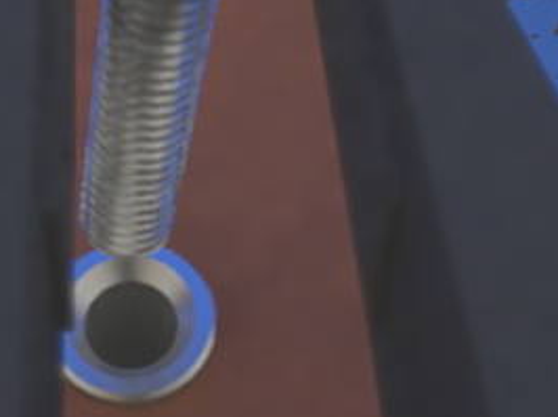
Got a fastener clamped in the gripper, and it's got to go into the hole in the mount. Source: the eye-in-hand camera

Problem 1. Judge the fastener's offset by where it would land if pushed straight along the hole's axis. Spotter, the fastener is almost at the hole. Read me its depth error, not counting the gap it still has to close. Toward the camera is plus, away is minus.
-2.5 mm
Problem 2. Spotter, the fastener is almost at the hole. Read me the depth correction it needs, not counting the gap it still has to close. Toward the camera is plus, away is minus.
+2.5 mm
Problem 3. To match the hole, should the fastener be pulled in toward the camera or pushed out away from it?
Pulled in
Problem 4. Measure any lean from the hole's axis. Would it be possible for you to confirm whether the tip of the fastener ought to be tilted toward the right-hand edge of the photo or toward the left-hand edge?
It ought to be tilted toward the right-hand edge.
